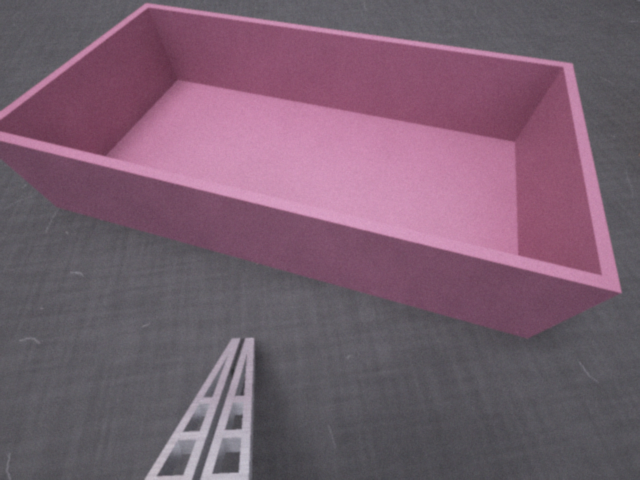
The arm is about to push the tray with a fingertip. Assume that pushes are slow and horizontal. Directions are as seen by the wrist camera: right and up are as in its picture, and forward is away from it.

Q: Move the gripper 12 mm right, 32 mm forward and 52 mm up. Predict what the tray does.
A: It slides along with almost no turn.

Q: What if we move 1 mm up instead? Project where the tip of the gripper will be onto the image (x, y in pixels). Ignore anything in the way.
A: (243, 341)
